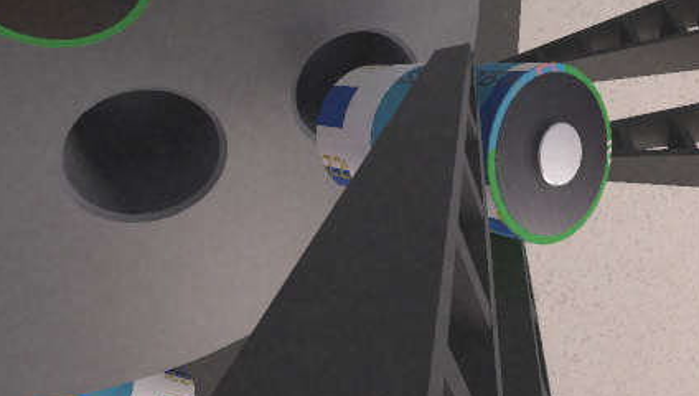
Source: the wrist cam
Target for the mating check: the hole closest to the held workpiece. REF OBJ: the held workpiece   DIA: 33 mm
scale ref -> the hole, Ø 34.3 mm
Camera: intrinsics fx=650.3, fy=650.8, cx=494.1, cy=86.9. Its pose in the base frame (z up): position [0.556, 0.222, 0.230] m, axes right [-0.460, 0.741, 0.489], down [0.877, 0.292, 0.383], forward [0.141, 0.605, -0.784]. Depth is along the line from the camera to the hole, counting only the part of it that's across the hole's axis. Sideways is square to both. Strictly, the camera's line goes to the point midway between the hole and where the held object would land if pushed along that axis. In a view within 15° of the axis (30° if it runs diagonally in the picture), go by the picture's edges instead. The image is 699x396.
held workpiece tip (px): (376, 130)
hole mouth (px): (359, 91)
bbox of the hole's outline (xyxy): [297, 33, 416, 146]
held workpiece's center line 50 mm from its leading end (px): (514, 147)
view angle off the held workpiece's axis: 32°
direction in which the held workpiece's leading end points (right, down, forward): [-0.67, -0.02, 0.74]
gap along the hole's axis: 21.3 mm
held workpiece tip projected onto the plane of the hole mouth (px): (349, 96)
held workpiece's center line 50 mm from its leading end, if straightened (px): (467, 244)
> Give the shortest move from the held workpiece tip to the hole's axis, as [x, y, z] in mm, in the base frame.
[-2.2, 2.0, 0.0]
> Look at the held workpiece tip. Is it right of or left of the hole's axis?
left
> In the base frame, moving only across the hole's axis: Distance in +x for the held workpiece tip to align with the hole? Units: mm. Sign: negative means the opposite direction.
-2.2
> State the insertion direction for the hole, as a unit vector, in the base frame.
[0.00, 0.00, -1.00]
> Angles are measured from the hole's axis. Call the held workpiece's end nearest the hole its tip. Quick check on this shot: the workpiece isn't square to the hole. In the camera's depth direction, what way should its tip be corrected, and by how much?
Toward the camera, 9°
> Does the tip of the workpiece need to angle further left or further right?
Further right
